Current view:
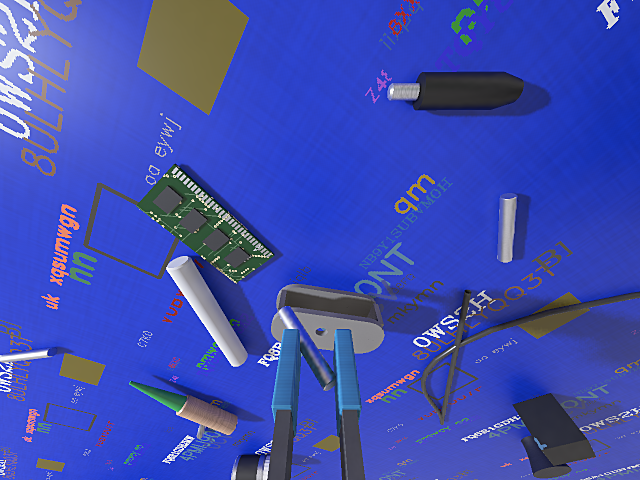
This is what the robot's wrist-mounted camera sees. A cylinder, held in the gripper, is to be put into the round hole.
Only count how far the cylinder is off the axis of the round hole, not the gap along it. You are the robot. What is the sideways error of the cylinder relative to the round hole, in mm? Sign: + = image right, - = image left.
-19.4 mm

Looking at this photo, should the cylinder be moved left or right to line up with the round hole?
It should be moved right.

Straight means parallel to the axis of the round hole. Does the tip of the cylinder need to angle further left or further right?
Further right

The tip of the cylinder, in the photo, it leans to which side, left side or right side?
left

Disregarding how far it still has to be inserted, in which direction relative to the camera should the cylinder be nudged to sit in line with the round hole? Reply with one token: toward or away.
away

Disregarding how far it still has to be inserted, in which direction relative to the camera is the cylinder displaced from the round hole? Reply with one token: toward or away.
toward

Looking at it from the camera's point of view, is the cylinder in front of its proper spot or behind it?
front

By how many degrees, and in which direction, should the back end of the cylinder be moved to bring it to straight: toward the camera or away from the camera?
4°, toward the camera

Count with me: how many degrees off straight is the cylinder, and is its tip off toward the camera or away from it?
4 degrees, toward the camera.

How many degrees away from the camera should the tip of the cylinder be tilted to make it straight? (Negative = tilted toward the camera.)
4°
